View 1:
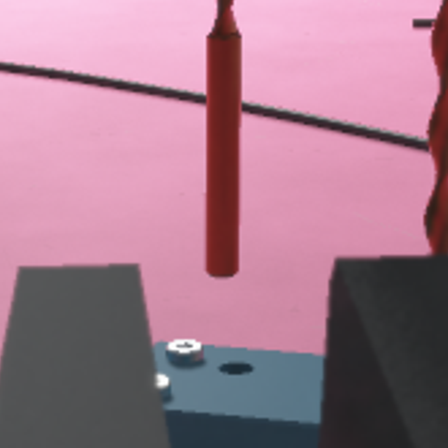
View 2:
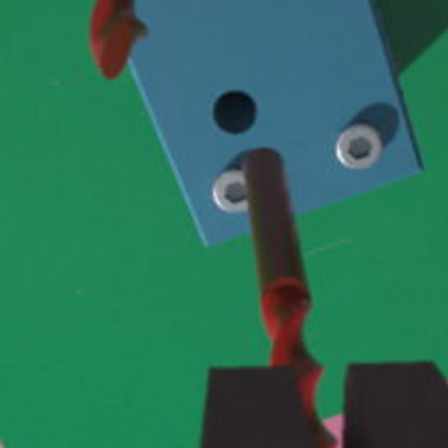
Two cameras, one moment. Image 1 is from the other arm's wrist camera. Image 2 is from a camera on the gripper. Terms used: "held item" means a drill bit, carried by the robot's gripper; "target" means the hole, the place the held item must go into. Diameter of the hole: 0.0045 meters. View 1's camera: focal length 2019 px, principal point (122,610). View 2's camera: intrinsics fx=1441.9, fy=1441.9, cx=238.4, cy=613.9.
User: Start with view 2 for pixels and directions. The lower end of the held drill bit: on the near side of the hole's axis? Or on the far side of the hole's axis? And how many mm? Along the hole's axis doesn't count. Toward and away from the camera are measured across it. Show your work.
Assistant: View 2: leading end at (263,166), hole at (235,112)
View 1: leading end at (222,273), hole at (236,368)
Let g be the gap along the axis, d the offset away from view 2's camera, and s the offset to the right in view 2
s ≈ 2.5 mm
In view 2 it looks 4.9 mm out along the axis: 0.37 g + 0.93 d - 0.02 s = 4.9
In view 1 it looks 11.2 mm out along the axis: 0.94 g + 0.18 d - 0.28 s = 11.2
Solving: g = 12.6 mm, d = 0.3 mm
So: 0.3 mm to the far side

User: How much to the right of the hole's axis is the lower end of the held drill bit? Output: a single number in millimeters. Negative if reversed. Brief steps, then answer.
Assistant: Leading end at (263,166), hole at (235,112)
Gap along the axis ≈ 12.6 mm
Pushed straight in, it lands at (259,114)
Its miss has a component of 24.4 px right
Scale that way ≈ 9.92 px/mm
Offset = 24.4 / 9.92 = 2.5 mm
So: 2.5

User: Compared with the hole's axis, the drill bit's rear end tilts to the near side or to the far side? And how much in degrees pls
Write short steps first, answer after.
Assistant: Leading end at (263,166)
30 mm back along its center line: (287,312)
If it were straight, that would be at (275,326)
The difference has a component of 13.4 px to the near side
At about 11.35 px/mm, that's 13.4 / 11.35 = 1.2 mm
Its rear end leans asin(1.2 / 30) = 2° that way, so its leading end points to the far side
So: 2 deg to the near side

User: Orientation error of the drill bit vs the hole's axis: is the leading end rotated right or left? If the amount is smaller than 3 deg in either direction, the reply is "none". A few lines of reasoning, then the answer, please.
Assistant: Leading end at (263,166)
30 mm back along its center line: (287,312)
If it were straight, that would be at (275,326)
The difference has a component of 12.6 px right
At about 12.78 px/mm, that's 12.6 / 12.78 = 1.0 mm
Its rear end leans asin(1.0 / 30) = 2° that way, so its leading end points left
So: none
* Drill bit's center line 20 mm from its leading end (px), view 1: (223,106)
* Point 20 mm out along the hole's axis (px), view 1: (235,208)
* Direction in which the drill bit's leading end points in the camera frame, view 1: [0.02, 0.88, 0.48]
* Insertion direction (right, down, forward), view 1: [0.03, 0.90, 0.44]
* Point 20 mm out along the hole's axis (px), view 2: (238,199)
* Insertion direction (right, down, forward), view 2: [-0.02, -0.65, 0.76]
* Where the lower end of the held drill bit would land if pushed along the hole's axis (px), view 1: (222,373)
